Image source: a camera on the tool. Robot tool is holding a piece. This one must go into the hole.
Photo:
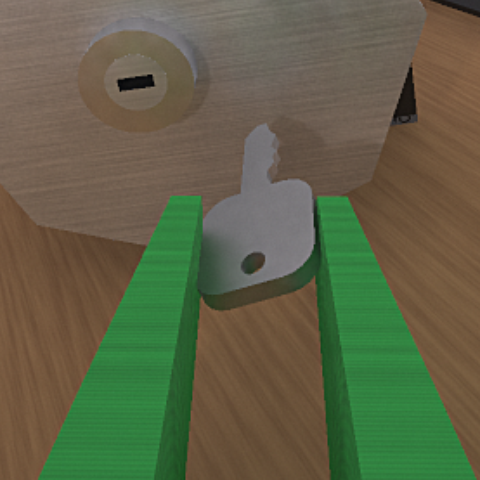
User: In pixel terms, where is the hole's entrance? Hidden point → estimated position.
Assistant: (135, 82)
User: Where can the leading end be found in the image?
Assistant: (263, 129)
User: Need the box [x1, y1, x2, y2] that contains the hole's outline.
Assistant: [116, 74, 155, 91]
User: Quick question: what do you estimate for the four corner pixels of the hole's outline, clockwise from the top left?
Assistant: (116, 79), (152, 74), (155, 86), (119, 91)
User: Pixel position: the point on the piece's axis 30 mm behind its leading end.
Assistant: (258, 246)
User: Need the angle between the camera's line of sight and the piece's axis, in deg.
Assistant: 36.0 degrees
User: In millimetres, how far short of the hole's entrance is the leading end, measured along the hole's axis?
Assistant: 1.6 mm
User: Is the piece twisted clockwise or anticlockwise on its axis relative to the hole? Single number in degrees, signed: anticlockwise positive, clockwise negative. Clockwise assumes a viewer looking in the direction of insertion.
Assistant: 12.3
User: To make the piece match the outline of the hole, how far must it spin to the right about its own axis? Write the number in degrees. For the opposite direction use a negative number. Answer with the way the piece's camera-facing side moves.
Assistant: 12.3
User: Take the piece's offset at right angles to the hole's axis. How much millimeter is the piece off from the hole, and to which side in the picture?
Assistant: 26.9 mm to the right
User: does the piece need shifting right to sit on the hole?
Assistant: no
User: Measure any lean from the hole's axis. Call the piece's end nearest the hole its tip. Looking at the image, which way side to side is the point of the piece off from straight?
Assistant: Right
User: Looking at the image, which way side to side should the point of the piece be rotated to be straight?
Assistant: Left
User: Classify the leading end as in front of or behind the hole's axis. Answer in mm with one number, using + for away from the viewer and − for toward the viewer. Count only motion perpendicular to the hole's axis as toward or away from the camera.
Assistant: 5.3
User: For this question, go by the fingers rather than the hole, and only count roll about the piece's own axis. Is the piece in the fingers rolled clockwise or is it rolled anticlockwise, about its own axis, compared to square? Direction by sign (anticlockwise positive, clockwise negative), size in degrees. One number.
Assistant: 22.0
